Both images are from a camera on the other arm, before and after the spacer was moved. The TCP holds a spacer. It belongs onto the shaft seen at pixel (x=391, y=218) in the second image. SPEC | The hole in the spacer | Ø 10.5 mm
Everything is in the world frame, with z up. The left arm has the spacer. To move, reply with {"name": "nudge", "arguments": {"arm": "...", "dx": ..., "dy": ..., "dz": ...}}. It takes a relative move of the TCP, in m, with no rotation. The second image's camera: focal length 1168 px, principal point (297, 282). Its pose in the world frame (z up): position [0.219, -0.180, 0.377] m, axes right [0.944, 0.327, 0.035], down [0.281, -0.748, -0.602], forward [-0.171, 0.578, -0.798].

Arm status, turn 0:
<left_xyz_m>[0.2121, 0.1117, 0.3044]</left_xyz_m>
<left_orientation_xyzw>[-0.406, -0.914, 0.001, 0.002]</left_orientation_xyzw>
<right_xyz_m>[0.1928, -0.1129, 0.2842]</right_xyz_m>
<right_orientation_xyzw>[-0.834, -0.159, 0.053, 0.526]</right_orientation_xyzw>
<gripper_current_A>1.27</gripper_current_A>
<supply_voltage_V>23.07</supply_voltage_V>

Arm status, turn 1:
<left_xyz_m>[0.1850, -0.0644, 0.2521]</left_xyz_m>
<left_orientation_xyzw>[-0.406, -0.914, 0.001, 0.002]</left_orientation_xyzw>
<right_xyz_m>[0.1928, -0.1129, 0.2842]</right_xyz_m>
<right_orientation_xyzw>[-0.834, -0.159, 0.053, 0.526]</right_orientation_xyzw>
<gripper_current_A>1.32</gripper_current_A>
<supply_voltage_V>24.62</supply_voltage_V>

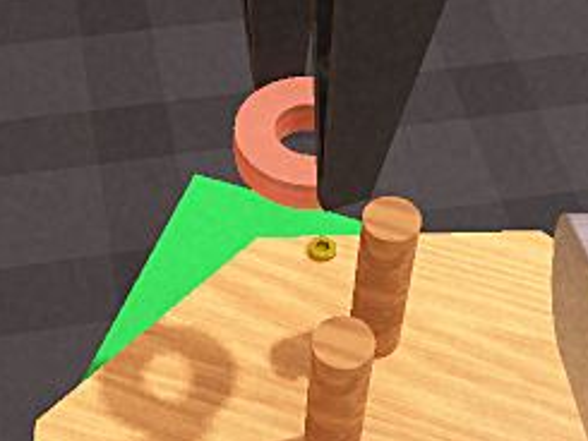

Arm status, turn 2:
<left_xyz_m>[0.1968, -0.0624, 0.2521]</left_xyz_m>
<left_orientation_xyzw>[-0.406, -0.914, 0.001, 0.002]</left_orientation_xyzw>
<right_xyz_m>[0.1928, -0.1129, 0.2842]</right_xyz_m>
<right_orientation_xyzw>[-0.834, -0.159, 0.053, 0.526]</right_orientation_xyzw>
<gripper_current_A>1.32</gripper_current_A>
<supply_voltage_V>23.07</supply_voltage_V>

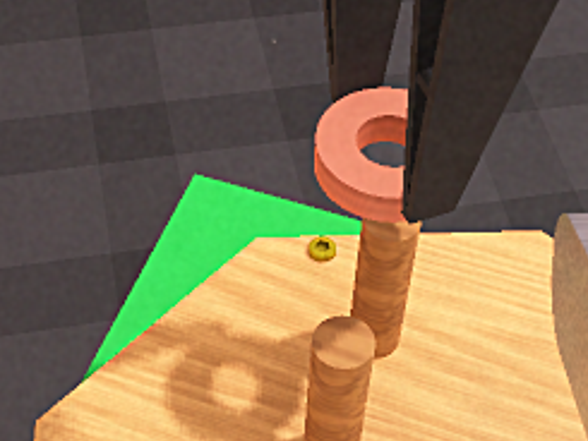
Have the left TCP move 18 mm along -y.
{"name": "nudge", "arguments": {"arm": "left", "dx": 0.0000, "dy": -0.0180, "dz": 0.0000}}
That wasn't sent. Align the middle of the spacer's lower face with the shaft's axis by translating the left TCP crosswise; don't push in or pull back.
{"name": "nudge", "arguments": {"arm": "left", "dx": 0.0011, "dy": 0.0042, "dz": 0.0000}}
